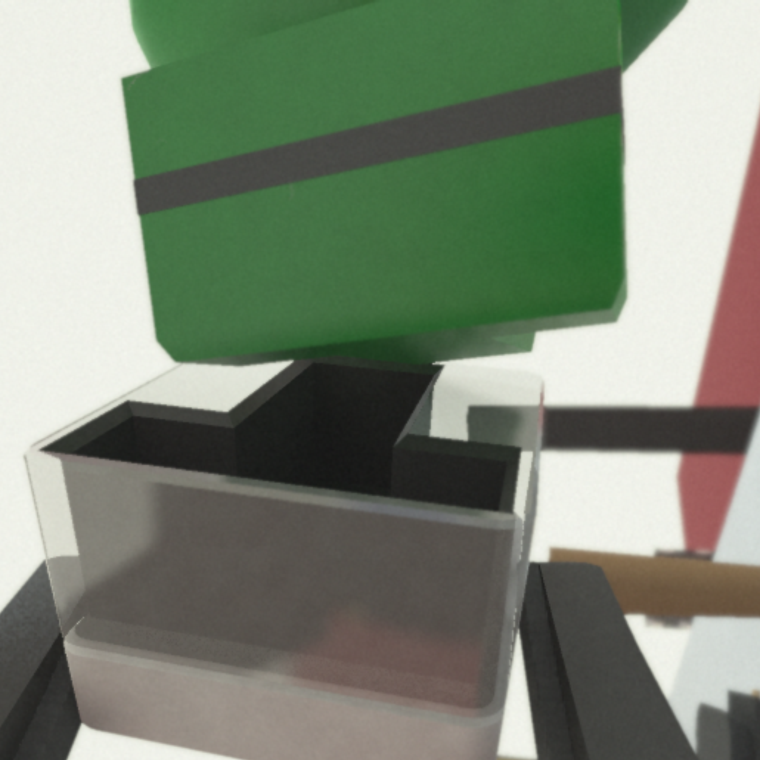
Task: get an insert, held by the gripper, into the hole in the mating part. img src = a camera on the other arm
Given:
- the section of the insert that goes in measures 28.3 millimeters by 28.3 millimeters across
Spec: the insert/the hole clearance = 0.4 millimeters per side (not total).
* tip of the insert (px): (432, 351)
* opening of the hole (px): (332, 404)
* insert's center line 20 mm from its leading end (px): (412, 62)
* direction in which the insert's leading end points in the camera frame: [0.08, 0.98, 0.16]
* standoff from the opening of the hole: 5.1 mm
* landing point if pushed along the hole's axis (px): (428, 415)
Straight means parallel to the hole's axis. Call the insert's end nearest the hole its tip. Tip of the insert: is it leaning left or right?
Right.
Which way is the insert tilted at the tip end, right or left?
Right
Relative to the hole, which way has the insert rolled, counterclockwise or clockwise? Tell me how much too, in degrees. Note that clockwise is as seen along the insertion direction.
clockwise, 7°
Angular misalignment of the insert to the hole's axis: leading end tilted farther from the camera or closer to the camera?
closer
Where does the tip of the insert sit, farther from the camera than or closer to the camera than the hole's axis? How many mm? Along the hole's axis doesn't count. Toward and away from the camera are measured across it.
closer, 1.7 mm
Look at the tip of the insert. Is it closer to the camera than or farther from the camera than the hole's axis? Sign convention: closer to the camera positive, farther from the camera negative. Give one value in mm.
1.7
